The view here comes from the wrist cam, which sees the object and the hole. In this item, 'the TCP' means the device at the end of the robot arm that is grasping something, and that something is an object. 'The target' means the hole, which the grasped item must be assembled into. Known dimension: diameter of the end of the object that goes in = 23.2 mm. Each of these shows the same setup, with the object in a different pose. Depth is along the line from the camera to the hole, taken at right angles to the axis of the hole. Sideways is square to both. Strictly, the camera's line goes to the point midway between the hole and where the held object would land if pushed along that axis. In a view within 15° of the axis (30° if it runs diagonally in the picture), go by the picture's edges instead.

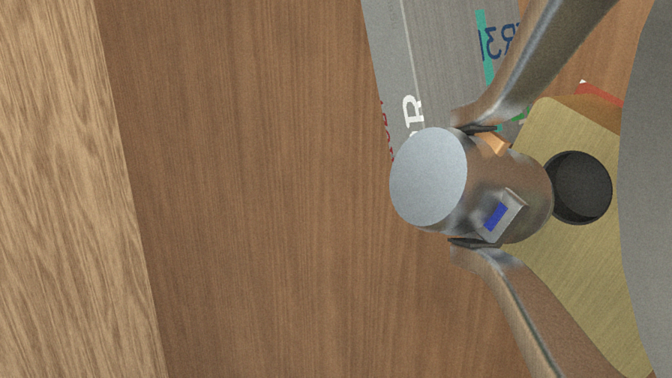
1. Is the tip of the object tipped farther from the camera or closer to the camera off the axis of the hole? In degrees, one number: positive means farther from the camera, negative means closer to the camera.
6.1
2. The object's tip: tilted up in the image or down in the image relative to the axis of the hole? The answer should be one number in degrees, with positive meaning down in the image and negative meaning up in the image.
17.0
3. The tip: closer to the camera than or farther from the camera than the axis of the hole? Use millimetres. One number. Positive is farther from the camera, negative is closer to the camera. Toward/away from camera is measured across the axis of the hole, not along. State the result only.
0.0
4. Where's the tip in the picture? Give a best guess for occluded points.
x=527, y=202

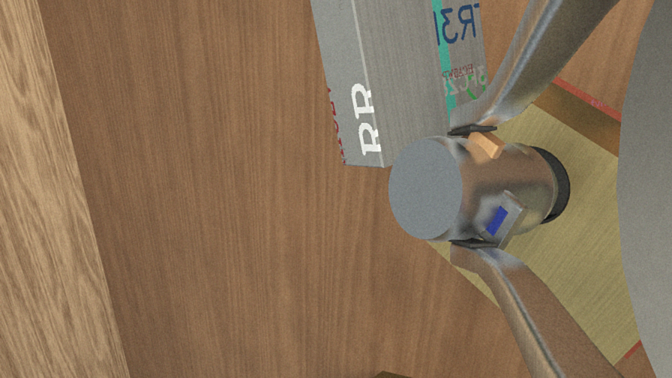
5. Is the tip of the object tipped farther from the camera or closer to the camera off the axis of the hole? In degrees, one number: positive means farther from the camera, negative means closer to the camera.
-1.0
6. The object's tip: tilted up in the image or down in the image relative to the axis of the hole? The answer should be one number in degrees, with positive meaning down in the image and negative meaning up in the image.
12.4
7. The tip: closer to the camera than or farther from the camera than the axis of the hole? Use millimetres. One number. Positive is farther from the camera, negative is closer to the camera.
-4.5
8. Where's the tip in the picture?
x=531, y=188
